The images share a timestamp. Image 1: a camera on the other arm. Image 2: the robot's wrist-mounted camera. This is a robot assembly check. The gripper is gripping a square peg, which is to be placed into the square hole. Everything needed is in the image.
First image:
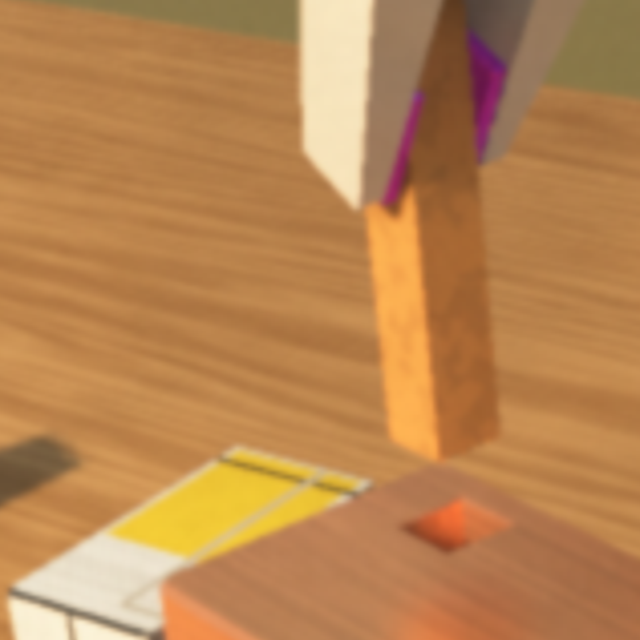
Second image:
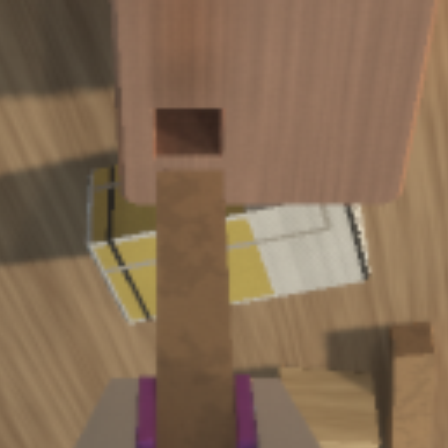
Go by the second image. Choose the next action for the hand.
It's lined up and straight, so push it straight in.
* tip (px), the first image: (445, 439)
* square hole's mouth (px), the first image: (454, 524)
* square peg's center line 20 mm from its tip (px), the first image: (431, 291)
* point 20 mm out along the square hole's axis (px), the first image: (441, 381)
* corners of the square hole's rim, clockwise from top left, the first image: (397, 525), (461, 498), (511, 523), (447, 552)
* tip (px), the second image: (189, 192)
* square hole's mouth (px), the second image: (188, 134)
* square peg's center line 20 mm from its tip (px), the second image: (192, 299)
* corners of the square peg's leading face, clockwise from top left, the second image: (155, 169), (223, 168), (221, 214), (156, 214)
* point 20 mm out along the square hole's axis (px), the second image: (190, 232)
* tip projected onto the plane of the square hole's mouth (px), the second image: (188, 135)
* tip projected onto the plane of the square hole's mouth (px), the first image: (453, 524)
